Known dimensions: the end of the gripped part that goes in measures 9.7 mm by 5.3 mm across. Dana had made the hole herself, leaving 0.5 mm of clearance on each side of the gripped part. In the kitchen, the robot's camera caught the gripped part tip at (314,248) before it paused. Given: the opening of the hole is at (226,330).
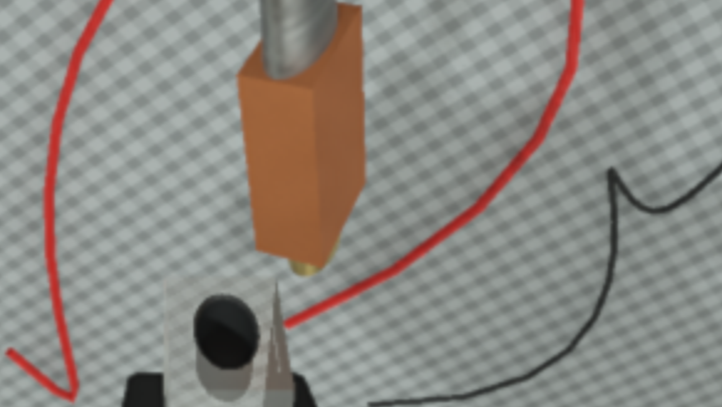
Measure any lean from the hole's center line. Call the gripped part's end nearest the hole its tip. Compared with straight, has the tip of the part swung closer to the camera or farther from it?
farther
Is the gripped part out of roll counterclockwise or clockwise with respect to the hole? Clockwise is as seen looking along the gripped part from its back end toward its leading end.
clockwise
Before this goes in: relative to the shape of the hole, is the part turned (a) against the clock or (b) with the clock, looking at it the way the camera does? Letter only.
b
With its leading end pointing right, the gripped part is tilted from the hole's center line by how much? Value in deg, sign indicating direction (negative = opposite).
8
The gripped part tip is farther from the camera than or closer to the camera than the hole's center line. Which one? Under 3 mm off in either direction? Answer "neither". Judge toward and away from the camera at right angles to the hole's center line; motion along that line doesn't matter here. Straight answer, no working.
farther
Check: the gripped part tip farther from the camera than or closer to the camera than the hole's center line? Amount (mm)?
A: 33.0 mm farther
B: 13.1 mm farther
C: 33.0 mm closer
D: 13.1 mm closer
B
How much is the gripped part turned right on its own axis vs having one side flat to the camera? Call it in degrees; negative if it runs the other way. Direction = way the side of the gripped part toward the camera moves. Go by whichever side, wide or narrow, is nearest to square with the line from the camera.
-23
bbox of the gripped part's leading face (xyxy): [289, 221, 339, 276]
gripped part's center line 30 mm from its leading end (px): (300,37)
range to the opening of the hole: 12.4 cm
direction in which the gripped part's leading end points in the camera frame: [0.15, 0.76, 0.63]
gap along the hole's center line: 1.8 mm
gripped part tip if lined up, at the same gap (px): (227,318)
